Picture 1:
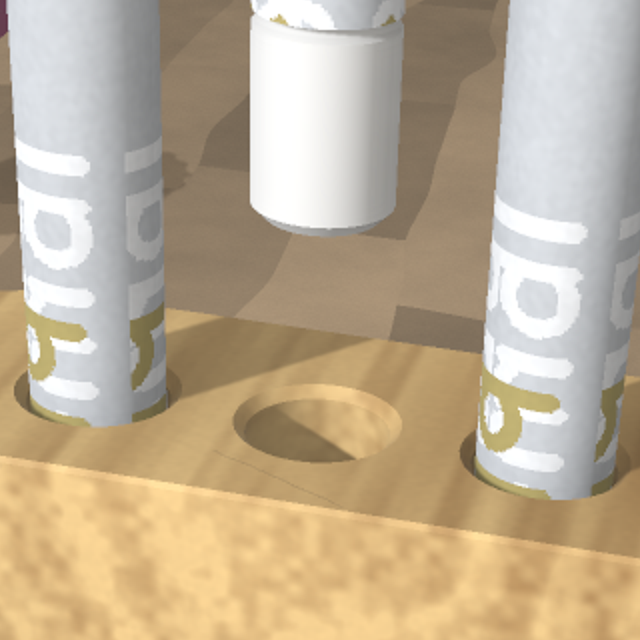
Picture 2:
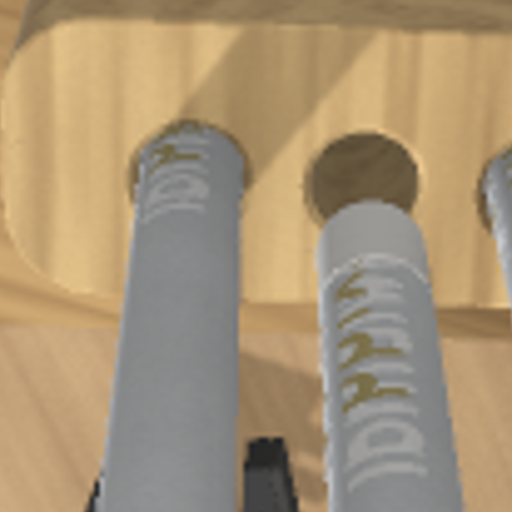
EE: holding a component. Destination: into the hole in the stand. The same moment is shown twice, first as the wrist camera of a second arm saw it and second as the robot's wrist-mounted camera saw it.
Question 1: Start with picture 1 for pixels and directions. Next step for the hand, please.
It's lined up and straight, so guide it straight in.
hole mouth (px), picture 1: (317, 422)
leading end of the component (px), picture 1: (322, 214)
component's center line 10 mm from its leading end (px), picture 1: (326, 73)
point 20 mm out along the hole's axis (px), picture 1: (324, 163)
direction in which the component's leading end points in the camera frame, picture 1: [-0.06, 0.86, 0.51]
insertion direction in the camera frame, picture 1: [-0.06, 0.86, 0.51]
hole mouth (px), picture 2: (365, 187)
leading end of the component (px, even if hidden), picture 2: (370, 249)
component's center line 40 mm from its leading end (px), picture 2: (389, 446)
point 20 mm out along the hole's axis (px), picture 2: (373, 267)
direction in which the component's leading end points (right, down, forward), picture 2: [-0.04, -0.53, 0.84]
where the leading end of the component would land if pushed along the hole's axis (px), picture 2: (364, 186)
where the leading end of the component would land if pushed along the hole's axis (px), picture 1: (316, 420)
